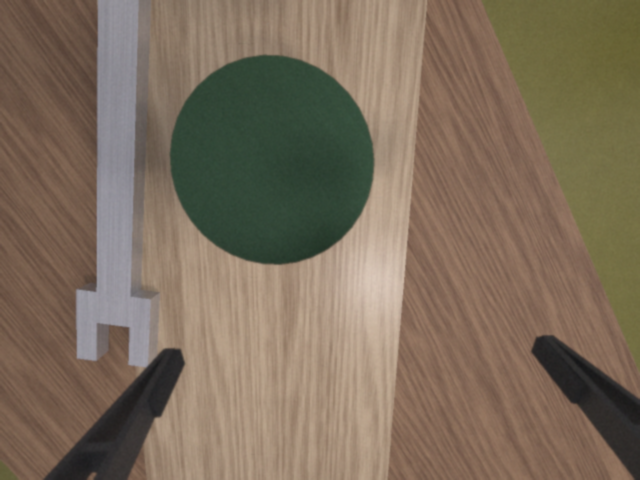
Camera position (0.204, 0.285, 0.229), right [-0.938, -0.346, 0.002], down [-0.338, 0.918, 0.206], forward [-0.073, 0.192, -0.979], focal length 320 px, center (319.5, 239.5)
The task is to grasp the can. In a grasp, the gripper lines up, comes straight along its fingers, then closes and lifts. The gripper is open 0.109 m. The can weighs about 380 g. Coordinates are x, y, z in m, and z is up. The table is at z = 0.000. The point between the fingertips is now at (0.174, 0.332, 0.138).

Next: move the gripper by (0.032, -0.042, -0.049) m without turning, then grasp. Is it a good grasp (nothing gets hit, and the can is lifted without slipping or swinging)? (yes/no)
yes

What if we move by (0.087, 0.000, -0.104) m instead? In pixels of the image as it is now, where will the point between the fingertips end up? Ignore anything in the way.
(205, 212)

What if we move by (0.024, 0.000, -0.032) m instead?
(292, 288)
